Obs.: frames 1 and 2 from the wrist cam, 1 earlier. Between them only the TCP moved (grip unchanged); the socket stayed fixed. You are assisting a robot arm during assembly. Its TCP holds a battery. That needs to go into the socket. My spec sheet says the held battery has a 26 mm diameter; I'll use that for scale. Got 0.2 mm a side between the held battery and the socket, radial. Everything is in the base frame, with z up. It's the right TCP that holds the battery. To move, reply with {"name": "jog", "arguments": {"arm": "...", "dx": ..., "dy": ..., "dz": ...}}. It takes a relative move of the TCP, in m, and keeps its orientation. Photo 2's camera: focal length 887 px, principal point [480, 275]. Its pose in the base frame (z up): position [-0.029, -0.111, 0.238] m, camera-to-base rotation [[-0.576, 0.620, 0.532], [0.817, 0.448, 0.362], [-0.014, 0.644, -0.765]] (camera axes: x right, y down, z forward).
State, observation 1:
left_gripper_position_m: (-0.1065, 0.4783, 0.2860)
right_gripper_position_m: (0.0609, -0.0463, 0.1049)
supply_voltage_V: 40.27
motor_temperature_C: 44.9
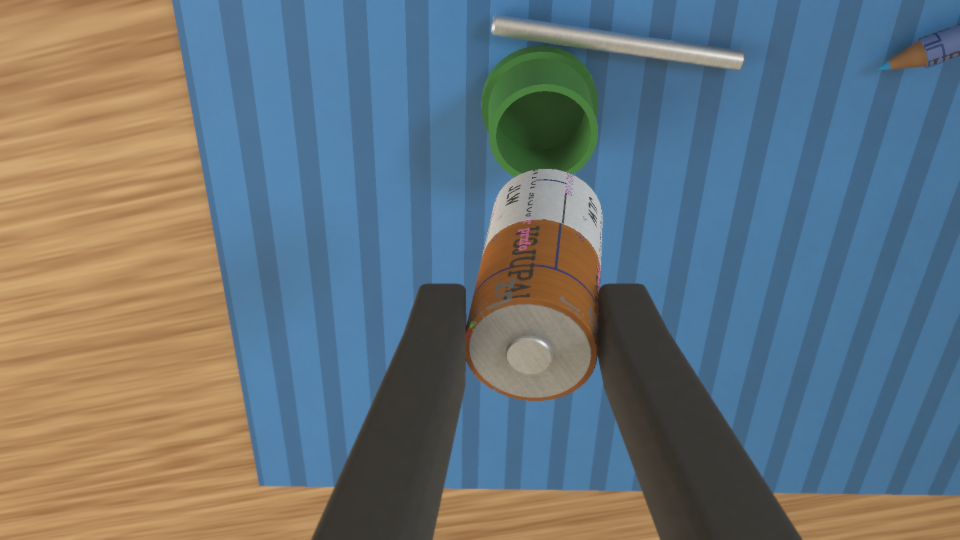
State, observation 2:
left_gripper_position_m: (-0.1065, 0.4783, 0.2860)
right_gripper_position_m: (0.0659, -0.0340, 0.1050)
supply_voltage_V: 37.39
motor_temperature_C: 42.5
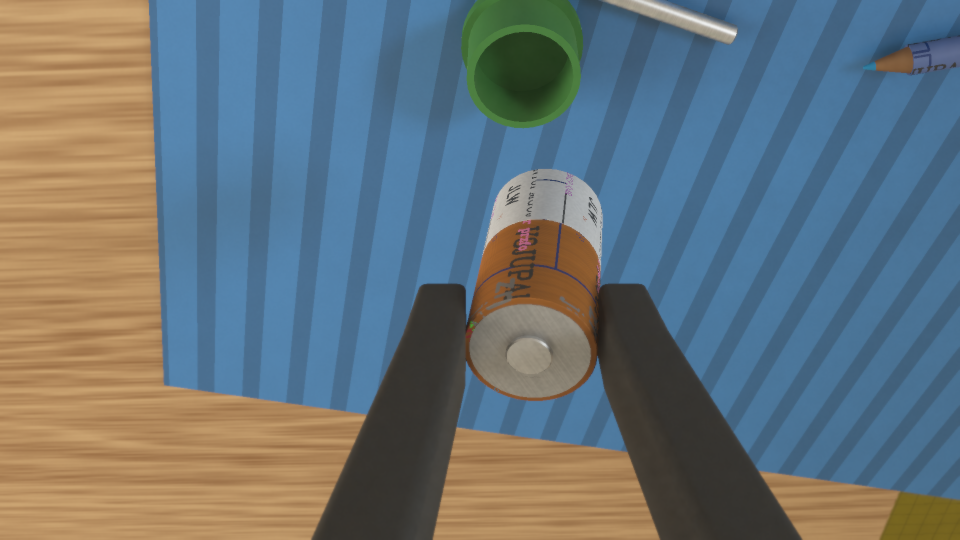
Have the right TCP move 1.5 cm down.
{"name": "jog", "arguments": {"arm": "right", "dx": 0.0000, "dy": 0.0000, "dz": -0.0150}}
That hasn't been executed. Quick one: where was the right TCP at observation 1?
(0.0609, -0.0463, 0.1049)
